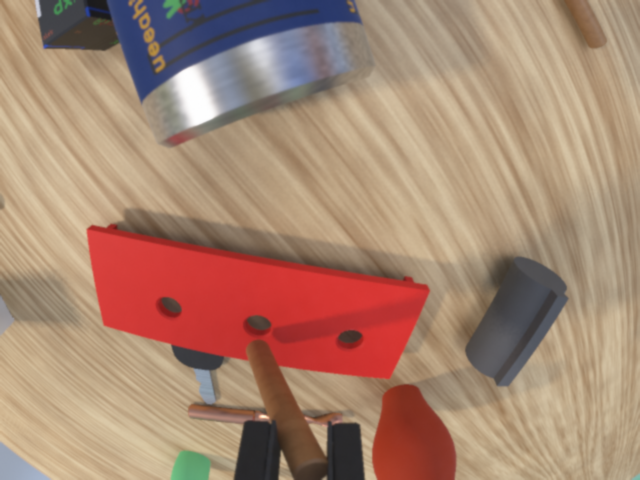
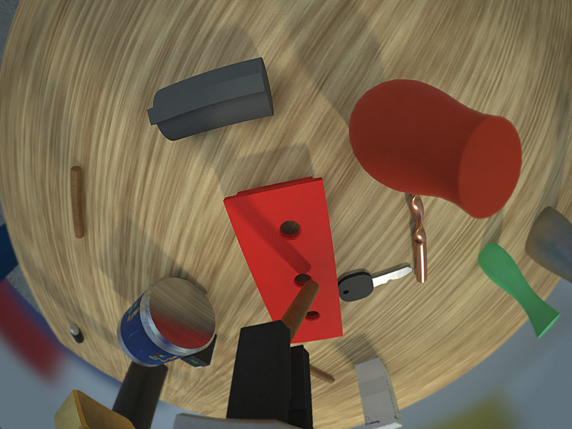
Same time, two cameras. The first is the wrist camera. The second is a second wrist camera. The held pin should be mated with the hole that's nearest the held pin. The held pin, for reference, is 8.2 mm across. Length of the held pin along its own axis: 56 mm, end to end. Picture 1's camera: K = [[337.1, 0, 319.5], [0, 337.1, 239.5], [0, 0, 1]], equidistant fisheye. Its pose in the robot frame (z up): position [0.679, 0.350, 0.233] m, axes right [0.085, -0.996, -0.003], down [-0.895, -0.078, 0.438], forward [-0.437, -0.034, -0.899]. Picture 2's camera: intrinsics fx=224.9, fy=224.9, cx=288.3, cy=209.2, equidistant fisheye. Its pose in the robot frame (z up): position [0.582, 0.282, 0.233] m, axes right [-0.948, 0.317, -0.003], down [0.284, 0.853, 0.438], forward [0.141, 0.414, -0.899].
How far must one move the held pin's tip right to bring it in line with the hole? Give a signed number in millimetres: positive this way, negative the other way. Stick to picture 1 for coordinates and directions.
-1.4
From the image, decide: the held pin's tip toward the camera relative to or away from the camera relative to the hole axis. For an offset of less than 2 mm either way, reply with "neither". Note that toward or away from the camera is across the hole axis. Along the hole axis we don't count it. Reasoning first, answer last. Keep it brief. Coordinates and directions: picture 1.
Picture 1: tip at (257, 349), hole at (258, 326)
Picture 2: tip at (311, 286), hole at (303, 281)
Let g be the gap along the axis, d the offset away from picture 1's camera, and s the offset to the right in picture 1
s ≈ 1.4 mm
In picture 1 it looks 7.5 mm out along the axis: 0.67 g + 0.74 d - 0.01 s = 7.5
In picture 2 it looks 4.4 mm across the axis (right is positive): 1.0 d - 0.05 s = 4.4
Solving: g = 6.3 mm, d = 4.5 mm
Answer: Away
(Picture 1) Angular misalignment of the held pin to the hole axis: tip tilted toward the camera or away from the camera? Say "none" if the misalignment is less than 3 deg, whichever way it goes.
Away
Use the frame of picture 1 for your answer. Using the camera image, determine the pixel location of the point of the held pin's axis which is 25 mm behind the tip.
(274, 391)
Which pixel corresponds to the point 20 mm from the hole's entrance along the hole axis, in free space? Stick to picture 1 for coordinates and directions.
(248, 369)
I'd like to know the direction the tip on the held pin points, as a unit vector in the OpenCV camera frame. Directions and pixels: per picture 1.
[-0.35, -0.17, 0.92]
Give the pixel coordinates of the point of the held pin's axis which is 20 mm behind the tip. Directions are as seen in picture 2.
(298, 308)
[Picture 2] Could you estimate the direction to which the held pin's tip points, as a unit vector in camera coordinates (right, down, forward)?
[0.37, -0.19, 0.91]
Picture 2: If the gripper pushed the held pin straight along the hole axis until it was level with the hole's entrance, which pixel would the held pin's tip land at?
(311, 278)
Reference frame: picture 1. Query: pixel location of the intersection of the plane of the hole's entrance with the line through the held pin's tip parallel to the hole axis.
(260, 336)
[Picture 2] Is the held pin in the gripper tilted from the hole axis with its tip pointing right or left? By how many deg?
20 deg right
